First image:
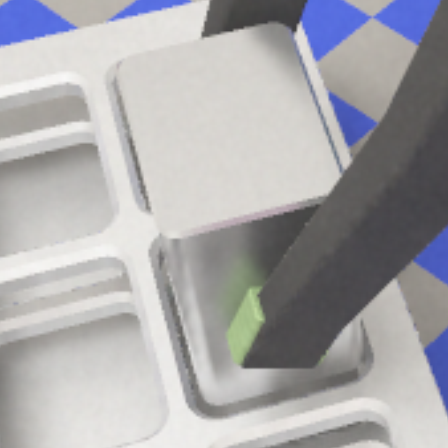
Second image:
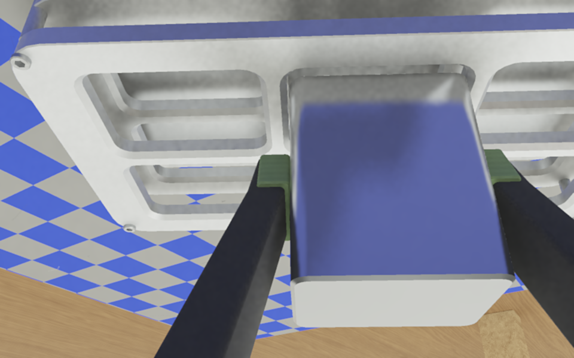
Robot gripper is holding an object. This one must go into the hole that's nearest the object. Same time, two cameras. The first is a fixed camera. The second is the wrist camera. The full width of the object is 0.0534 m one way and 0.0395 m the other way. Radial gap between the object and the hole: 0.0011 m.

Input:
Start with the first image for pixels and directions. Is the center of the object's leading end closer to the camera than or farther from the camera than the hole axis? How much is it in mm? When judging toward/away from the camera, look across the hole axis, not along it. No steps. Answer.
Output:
0 mm
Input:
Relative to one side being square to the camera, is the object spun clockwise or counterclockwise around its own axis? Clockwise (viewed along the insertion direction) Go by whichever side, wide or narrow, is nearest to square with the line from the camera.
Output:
counterclockwise
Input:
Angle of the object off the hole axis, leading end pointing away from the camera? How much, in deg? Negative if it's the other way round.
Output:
-0.2
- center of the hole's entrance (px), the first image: (258, 303)
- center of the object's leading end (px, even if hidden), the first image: (261, 301)
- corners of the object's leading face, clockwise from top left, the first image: (165, 241), (308, 205), (363, 365), (208, 407)
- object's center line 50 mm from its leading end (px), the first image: (235, 167)
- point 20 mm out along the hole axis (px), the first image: (248, 253)
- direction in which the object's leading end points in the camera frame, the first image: [0.03, 0.58, 0.81]
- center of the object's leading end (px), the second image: (372, 114)
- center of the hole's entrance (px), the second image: (371, 115)
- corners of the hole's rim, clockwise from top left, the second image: (285, 73), (473, 68), (442, 149), (289, 152)
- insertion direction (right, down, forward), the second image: [0.00, -0.85, 0.53]
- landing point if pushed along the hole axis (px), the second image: (371, 113)
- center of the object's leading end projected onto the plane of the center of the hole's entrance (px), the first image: (261, 302)
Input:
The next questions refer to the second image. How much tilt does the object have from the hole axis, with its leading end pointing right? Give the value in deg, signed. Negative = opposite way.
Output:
0.2
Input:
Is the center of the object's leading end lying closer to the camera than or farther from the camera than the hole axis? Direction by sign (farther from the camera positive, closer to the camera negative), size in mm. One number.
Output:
-1
